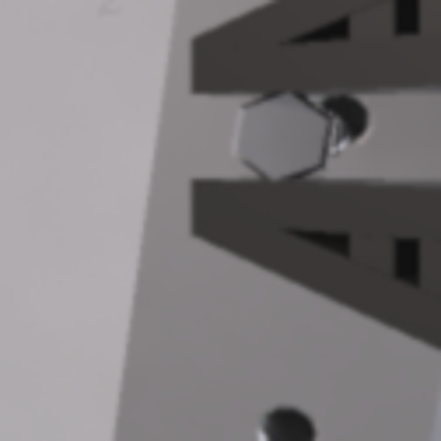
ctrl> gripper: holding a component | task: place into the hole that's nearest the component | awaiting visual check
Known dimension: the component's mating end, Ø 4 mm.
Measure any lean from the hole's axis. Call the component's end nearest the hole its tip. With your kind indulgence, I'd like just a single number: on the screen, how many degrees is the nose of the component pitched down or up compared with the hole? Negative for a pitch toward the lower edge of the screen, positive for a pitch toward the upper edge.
-6°
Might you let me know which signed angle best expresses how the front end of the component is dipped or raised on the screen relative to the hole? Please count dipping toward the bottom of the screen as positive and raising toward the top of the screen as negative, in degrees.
+6°
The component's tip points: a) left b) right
a
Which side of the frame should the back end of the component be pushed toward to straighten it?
Left
